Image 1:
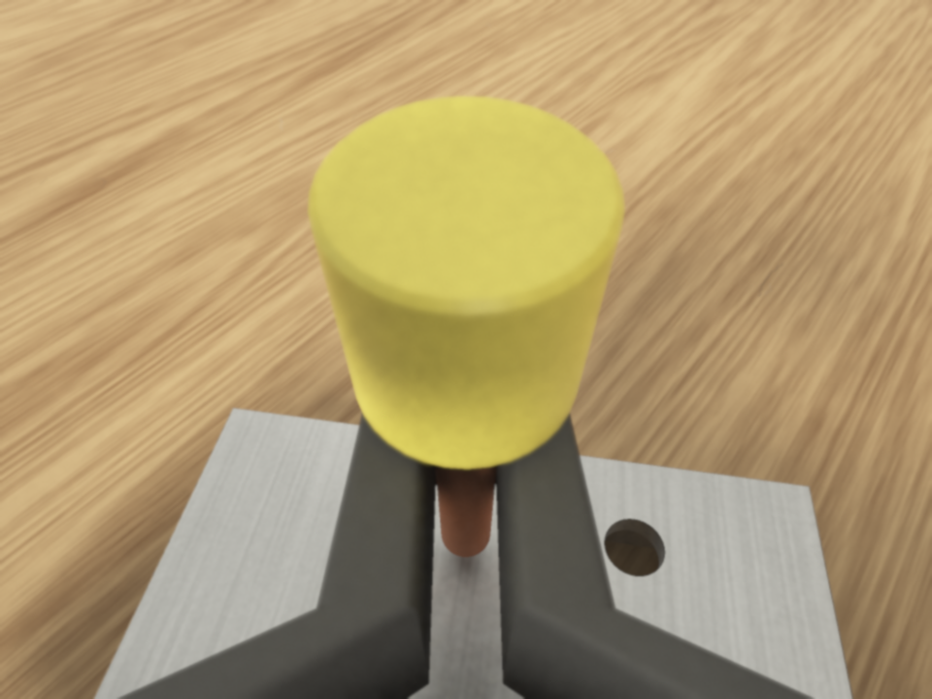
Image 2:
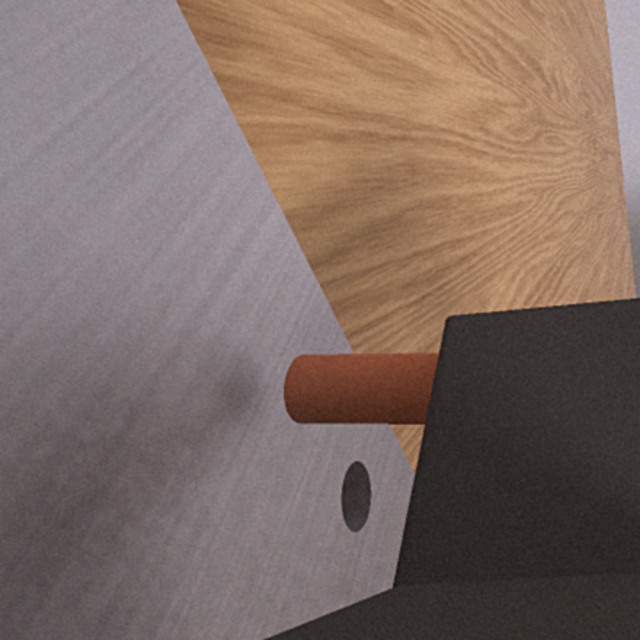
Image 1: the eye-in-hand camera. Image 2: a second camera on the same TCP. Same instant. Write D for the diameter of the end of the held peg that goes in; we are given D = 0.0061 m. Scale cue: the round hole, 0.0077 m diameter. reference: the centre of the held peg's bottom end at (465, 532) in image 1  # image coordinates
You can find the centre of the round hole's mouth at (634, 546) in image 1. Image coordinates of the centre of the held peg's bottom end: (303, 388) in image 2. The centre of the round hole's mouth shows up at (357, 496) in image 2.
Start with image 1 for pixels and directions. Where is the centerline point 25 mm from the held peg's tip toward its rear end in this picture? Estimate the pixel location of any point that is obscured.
(466, 437)
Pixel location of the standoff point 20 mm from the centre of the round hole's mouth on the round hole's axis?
(672, 466)
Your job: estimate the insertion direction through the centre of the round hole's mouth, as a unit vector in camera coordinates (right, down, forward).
[0.00, 0.65, 0.76]
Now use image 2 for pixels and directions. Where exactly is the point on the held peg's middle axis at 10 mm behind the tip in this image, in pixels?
(409, 388)
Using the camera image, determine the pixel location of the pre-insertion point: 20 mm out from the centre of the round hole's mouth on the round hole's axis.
(532, 484)
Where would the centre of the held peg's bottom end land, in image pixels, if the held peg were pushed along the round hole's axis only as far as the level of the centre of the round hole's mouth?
(265, 392)
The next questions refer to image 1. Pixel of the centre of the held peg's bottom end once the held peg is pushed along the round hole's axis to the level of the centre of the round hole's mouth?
(465, 544)
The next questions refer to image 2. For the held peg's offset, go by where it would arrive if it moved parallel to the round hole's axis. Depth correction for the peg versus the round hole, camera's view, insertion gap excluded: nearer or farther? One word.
farther
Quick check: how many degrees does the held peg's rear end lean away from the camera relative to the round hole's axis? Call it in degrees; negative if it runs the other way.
-2
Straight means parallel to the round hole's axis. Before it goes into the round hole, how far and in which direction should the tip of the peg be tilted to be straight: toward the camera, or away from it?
2° toward the camera
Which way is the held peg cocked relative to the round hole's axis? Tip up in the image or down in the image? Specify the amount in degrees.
4° up
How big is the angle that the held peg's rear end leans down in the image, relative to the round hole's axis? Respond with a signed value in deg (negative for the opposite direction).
4
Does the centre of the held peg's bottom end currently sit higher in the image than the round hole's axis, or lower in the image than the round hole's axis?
higher
